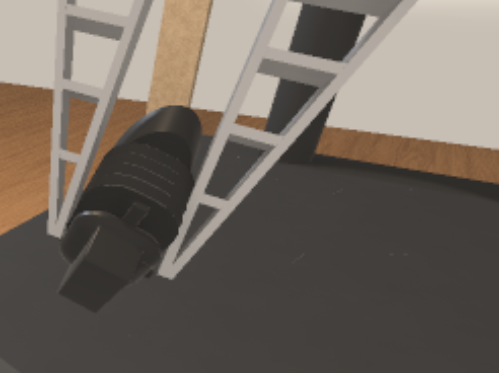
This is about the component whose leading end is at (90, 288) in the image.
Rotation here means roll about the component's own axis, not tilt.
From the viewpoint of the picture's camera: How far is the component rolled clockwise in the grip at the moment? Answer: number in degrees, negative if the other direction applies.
13
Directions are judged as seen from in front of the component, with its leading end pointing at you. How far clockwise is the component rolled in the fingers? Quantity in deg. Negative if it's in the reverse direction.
13
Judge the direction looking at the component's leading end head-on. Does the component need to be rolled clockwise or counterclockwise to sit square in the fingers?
counterclockwise
